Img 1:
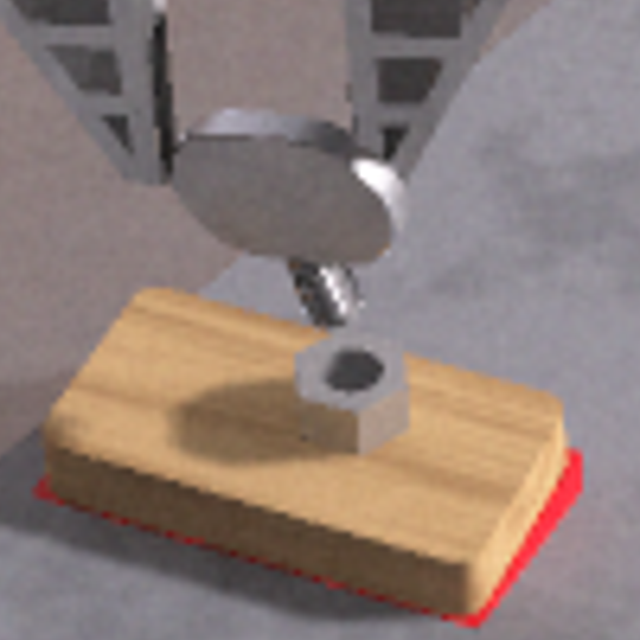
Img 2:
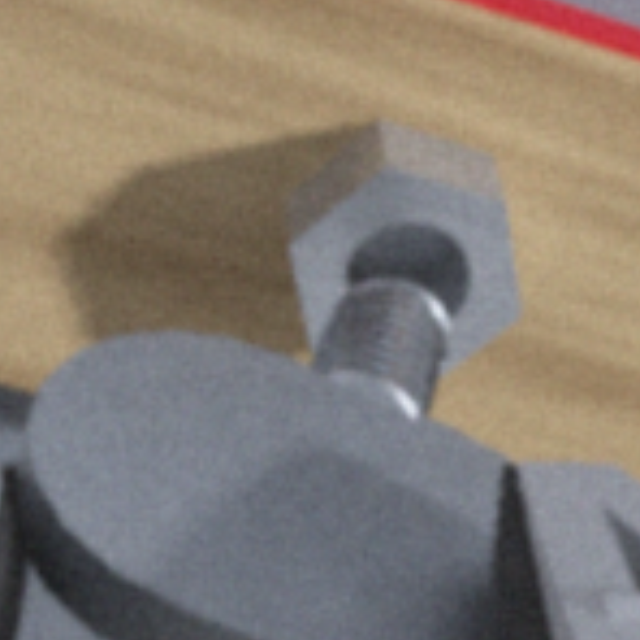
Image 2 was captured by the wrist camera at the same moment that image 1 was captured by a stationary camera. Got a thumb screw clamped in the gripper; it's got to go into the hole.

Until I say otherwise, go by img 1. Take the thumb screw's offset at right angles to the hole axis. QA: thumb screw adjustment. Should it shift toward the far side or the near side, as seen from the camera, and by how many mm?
Near side, 1.7 mm

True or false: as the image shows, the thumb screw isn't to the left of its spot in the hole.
False

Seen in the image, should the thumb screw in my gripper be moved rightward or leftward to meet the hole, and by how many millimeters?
Rightward, 1.6 mm

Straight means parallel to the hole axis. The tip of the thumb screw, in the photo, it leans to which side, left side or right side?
right

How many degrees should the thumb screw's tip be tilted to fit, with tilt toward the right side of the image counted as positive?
-14°

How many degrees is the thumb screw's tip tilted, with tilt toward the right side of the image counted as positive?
14°
